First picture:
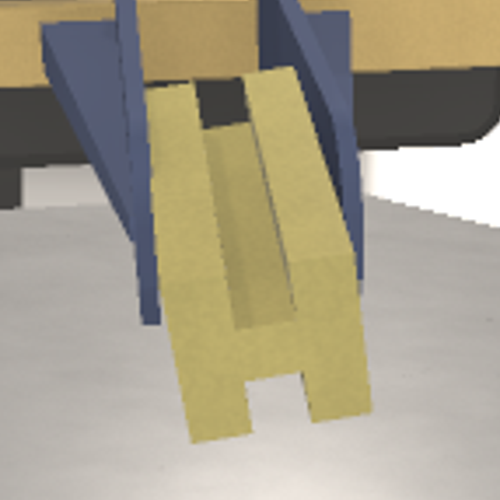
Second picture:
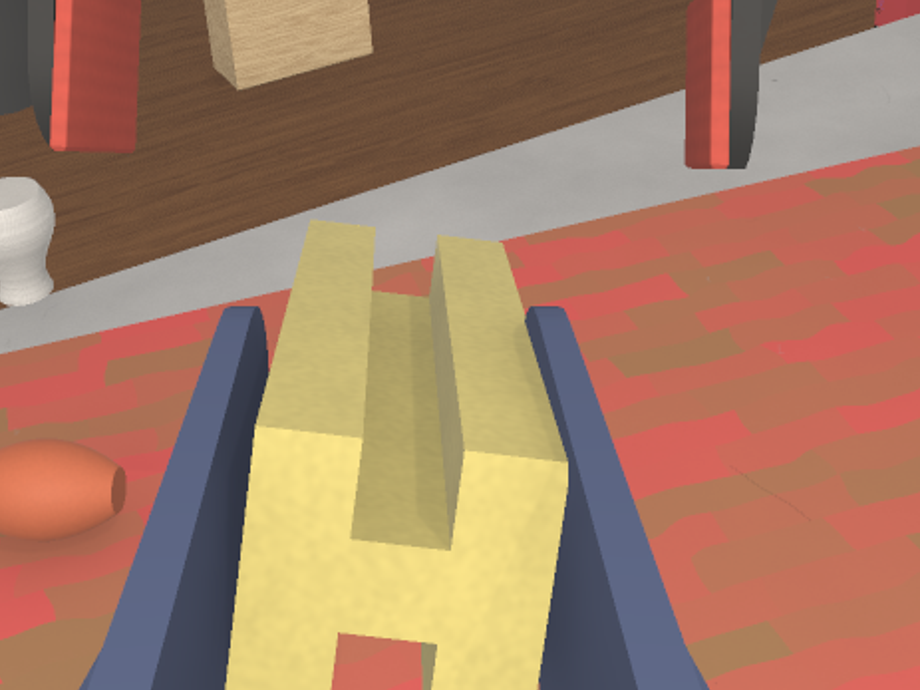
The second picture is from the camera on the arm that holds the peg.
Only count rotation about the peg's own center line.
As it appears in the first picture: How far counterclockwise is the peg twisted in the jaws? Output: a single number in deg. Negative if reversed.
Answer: +7

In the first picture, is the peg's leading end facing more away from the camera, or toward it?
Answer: toward

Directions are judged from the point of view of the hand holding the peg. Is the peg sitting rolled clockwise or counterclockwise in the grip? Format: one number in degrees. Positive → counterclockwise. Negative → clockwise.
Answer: -7

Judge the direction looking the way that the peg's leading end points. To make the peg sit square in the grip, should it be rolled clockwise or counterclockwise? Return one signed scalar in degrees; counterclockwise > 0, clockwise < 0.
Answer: +7

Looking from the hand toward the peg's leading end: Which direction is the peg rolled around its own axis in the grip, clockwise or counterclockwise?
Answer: clockwise
